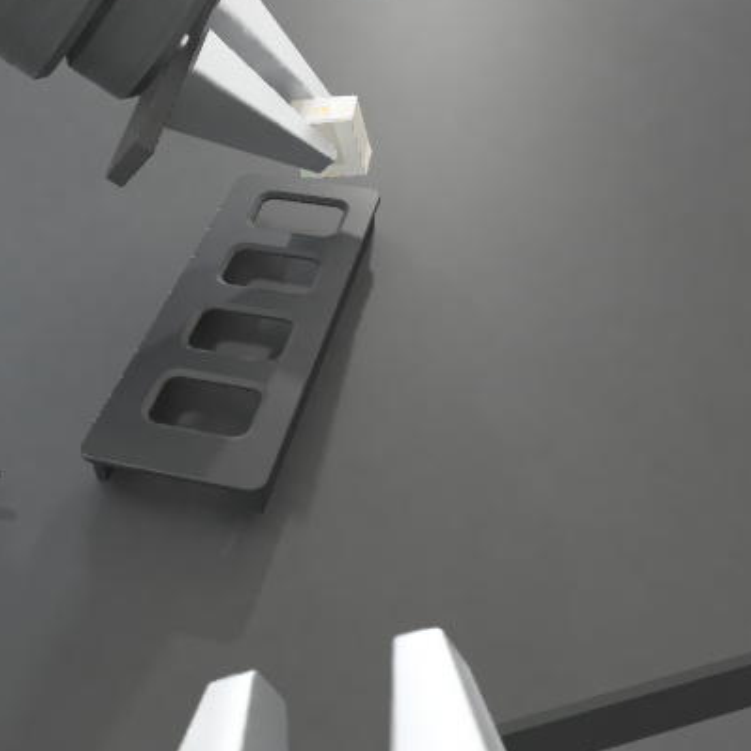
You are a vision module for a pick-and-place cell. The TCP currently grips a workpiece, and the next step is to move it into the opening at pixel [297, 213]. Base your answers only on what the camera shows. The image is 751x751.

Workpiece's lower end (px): (337, 166)
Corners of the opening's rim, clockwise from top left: (265, 192), (346, 203), (332, 235), (248, 223)
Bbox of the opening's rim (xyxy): [248, 192, 346, 235]
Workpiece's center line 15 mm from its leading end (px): (326, 132)
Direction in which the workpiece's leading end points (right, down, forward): [0.23, 0.61, 0.76]
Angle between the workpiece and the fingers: 39 degrees
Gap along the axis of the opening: 10.8 mm
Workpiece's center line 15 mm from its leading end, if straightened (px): (335, 128)
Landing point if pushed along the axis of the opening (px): (337, 191)
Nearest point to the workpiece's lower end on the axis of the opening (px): (296, 187)

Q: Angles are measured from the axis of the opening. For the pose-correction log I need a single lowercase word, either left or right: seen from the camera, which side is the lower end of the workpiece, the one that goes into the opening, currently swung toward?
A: right

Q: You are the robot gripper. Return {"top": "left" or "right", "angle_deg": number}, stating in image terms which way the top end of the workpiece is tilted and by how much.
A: {"top": "left", "angle_deg": 12}

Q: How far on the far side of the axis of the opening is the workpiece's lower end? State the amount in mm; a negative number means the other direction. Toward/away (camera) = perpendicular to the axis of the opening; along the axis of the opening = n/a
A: 12.0

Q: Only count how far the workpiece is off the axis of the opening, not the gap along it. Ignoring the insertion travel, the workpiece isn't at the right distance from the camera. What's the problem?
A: It's too far from the camera.

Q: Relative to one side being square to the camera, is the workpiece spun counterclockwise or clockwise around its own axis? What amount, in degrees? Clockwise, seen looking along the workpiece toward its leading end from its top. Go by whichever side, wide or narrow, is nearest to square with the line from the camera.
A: 21 degrees clockwise

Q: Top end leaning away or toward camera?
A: toward

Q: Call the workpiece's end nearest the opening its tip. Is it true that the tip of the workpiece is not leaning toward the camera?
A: Yes

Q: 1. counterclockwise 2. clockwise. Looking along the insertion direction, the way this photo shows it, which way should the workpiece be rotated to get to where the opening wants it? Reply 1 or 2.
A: 2

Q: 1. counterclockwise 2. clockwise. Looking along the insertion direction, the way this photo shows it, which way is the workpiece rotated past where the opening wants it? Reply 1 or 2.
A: 1
